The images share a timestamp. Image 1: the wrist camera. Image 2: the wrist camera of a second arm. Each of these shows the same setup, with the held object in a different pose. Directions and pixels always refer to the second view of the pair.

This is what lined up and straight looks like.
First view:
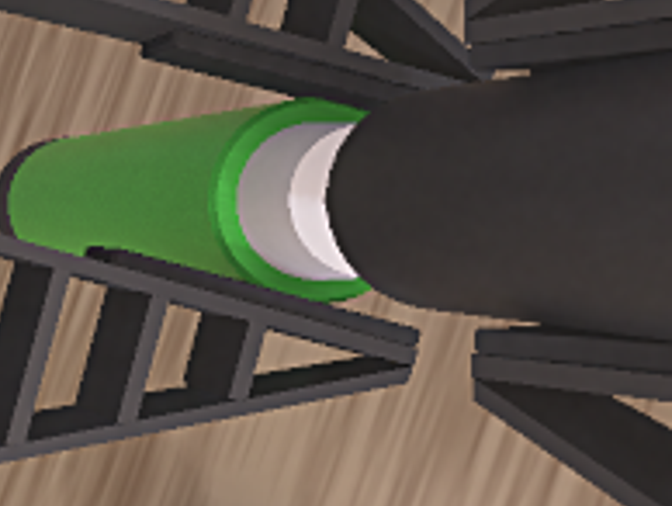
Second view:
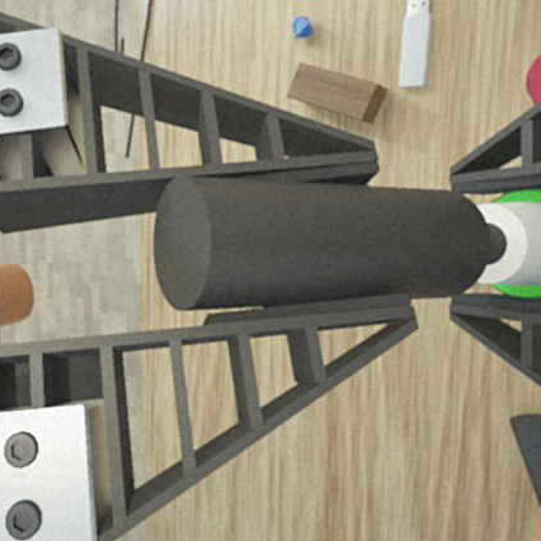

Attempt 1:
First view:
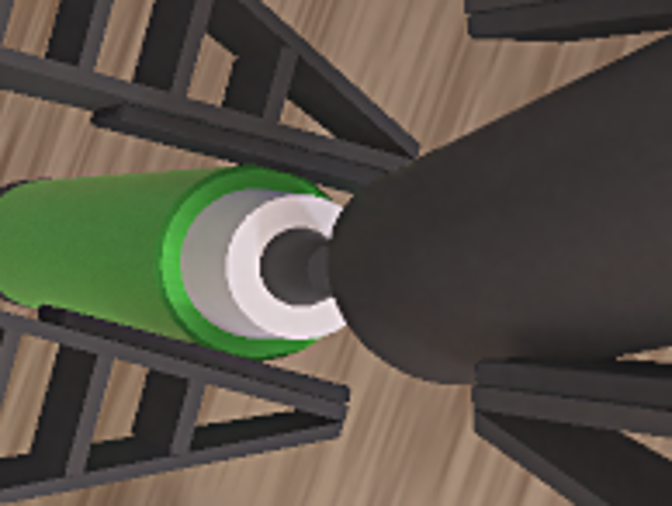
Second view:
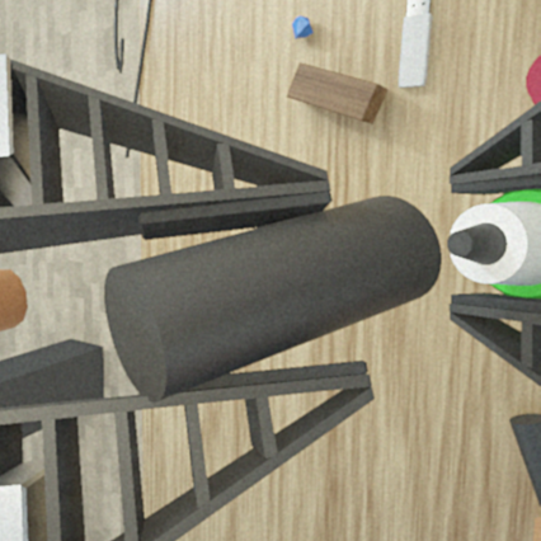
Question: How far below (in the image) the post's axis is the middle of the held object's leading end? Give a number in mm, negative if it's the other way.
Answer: 0.8
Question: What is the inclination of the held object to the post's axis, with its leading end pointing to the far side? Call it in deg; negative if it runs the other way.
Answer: 3
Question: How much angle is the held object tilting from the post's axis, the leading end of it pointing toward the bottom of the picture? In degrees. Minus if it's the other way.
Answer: -13
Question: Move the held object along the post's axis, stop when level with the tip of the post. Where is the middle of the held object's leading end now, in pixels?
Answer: (447, 248)

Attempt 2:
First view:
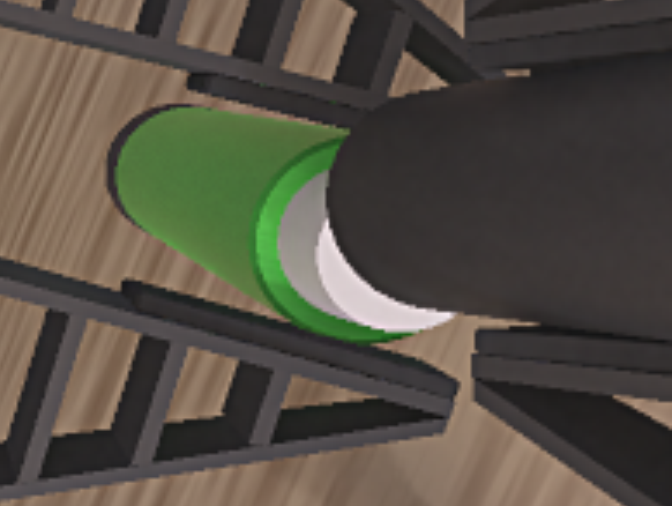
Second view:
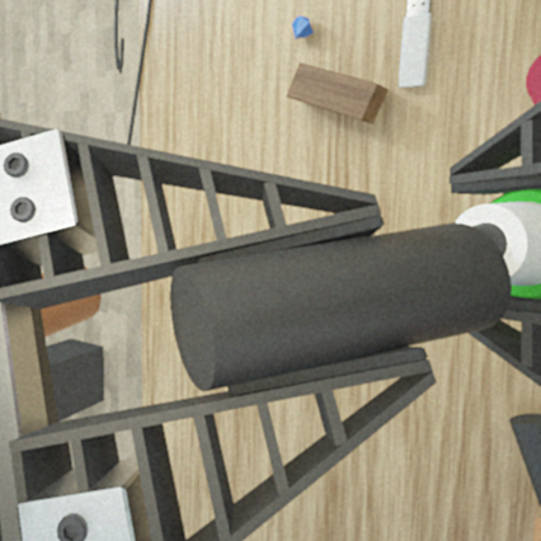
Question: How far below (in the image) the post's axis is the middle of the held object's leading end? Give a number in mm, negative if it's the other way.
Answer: 5.6
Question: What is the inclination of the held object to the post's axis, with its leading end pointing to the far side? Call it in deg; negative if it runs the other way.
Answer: -7
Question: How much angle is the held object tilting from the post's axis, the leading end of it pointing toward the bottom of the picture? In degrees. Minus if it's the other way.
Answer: -8
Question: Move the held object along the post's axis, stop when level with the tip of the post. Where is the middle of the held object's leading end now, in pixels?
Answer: (469, 276)

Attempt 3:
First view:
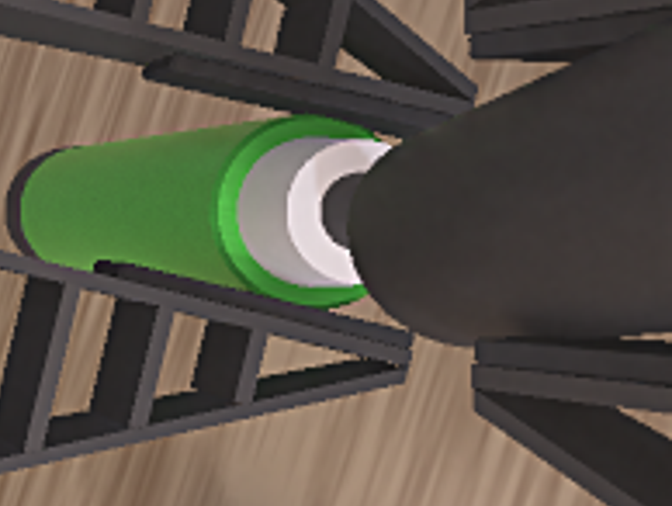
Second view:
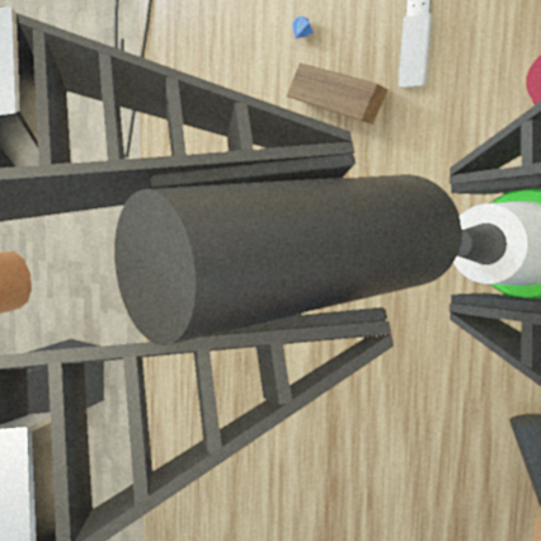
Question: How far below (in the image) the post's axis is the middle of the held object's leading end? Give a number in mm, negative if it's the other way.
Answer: -2.2
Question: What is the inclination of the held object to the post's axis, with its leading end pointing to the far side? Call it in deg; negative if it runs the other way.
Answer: 9
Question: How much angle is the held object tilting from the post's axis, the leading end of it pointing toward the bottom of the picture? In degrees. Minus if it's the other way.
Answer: -6
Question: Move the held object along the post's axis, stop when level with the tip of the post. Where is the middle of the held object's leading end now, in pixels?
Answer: (461, 231)

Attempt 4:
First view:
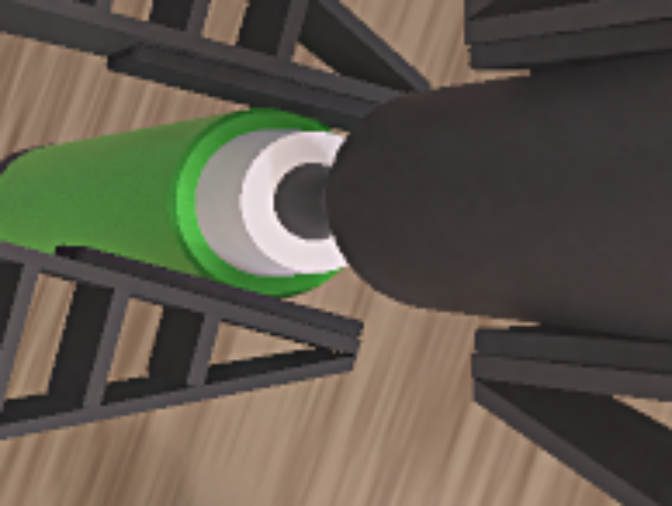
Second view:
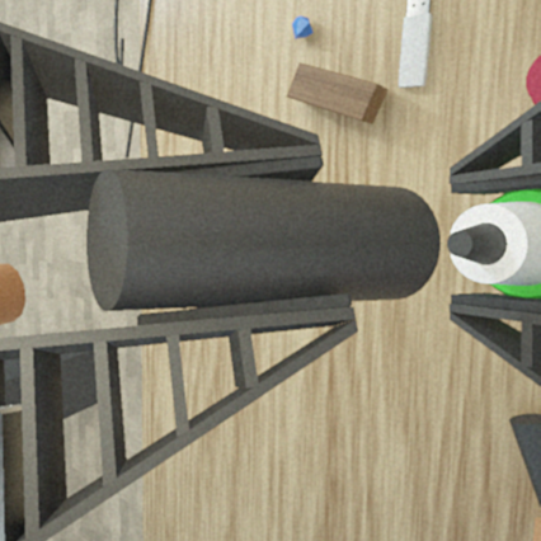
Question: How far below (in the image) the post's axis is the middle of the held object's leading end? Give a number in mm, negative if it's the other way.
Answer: -0.1
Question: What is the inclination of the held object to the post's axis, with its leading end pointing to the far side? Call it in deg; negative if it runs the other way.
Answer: 0
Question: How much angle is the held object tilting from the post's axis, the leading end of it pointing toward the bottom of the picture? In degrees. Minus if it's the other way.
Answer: 0
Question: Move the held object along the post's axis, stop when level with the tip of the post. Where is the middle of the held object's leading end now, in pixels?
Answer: (459, 243)
